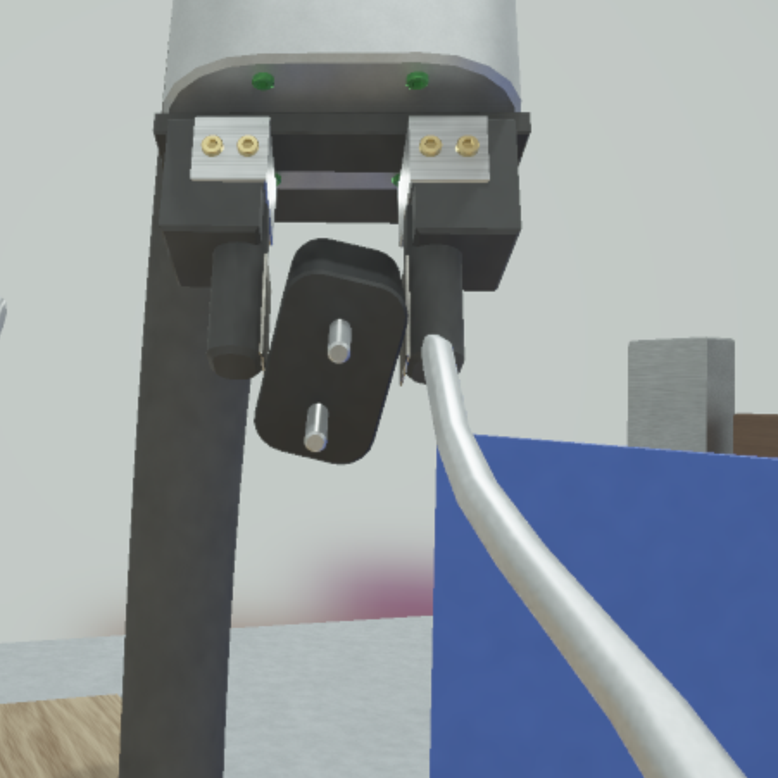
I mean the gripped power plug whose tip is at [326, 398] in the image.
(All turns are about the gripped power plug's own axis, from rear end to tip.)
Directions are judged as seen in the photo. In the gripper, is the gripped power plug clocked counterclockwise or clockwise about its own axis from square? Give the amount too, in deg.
Clockwise, 13 degrees
